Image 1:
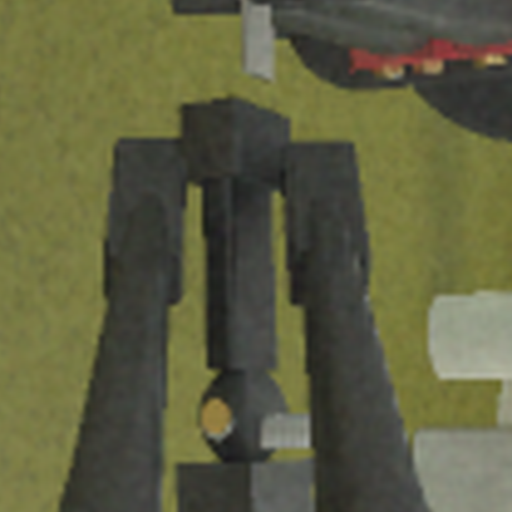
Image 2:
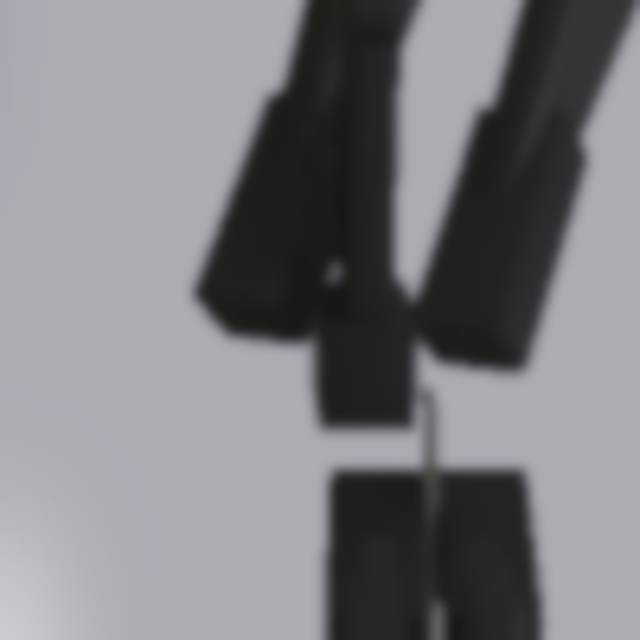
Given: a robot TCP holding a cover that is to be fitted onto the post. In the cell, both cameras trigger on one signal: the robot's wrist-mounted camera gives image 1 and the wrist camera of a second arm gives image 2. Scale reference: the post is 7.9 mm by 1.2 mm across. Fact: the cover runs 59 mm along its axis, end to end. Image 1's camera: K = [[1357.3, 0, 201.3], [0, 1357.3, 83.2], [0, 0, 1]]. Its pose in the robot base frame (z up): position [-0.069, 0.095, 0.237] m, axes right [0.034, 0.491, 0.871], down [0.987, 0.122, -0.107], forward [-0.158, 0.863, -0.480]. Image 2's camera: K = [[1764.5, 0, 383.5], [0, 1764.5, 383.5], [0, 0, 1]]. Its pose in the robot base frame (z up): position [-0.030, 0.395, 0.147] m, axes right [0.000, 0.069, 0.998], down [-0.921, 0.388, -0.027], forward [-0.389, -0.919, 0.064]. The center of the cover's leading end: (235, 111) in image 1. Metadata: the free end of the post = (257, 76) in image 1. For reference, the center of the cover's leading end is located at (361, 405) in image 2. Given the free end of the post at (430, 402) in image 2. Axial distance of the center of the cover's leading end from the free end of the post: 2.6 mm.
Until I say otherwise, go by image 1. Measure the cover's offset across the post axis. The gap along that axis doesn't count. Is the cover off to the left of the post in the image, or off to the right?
It's off to the left.
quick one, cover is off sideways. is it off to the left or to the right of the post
to the left
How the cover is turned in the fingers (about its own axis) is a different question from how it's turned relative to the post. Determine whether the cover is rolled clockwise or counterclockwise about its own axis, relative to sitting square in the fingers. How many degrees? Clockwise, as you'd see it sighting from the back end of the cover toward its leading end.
31° counterclockwise
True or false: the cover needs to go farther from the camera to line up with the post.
False
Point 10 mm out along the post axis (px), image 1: (259, 156)
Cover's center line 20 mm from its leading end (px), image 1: (239, 265)
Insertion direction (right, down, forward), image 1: [-0.02, -0.98, 0.19]
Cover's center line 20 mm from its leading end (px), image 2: (366, 186)
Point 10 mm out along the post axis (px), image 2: (431, 301)
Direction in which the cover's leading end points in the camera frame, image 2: [-0.03, 0.95, 0.31]
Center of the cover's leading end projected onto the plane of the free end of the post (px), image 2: (361, 432)
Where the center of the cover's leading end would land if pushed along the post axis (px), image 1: (234, 91)
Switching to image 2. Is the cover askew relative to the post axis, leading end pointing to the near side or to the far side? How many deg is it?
3° to the near side
